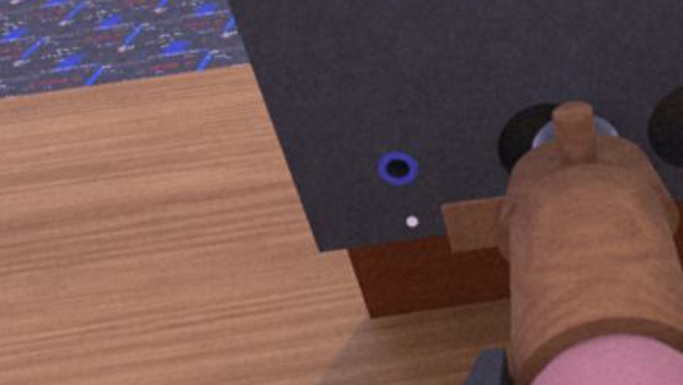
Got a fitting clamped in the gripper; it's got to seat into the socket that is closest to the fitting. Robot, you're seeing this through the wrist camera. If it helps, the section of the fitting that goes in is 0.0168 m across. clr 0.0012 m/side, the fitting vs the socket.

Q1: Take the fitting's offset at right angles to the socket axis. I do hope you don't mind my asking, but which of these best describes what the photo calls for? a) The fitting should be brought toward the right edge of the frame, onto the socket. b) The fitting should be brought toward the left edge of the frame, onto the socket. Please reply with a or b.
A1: b
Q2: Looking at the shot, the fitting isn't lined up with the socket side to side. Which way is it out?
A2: Right
